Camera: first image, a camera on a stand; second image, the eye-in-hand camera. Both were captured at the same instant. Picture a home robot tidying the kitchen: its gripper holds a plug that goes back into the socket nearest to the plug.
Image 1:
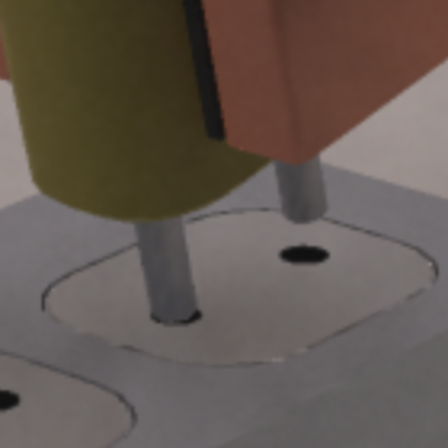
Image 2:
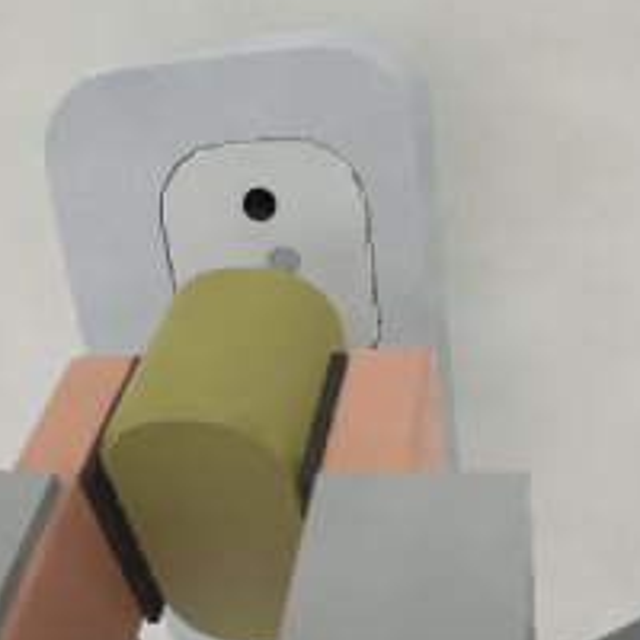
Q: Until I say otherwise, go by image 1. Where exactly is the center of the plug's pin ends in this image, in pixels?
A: (241, 263)
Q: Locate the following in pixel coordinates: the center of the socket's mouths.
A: (241, 284)
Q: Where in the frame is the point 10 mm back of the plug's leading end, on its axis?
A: (225, 170)
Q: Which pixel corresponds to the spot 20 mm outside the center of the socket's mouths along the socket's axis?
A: (240, 86)
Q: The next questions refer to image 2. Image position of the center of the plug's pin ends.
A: (296, 318)
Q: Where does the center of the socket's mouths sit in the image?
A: (269, 270)
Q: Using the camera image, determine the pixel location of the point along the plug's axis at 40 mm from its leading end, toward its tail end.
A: (223, 545)
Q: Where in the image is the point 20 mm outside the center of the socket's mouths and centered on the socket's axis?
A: (227, 330)
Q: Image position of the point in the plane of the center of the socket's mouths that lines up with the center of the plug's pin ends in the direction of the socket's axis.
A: (305, 303)
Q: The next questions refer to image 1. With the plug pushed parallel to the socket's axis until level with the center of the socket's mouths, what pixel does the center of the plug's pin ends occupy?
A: (241, 312)
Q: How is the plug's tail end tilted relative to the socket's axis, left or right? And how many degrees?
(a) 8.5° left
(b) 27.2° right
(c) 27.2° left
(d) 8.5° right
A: a
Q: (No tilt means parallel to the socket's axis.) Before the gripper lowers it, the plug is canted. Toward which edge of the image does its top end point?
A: Left
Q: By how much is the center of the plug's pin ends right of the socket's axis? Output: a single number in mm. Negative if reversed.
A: 0.0
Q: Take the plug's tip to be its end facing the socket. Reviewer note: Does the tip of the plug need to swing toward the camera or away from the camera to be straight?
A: The tip needs to swing 8.6° toward the camera.
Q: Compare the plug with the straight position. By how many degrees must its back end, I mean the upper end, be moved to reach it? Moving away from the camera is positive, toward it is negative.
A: +8.6°
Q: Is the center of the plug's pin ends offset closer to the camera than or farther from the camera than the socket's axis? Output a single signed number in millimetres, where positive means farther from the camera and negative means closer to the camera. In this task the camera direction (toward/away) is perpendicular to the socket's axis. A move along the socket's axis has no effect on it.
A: -6.9
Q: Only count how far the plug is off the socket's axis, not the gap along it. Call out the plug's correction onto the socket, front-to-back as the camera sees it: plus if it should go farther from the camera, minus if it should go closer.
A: +6.9 mm
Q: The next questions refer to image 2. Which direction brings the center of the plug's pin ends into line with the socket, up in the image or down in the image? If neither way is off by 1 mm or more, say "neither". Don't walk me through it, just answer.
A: up
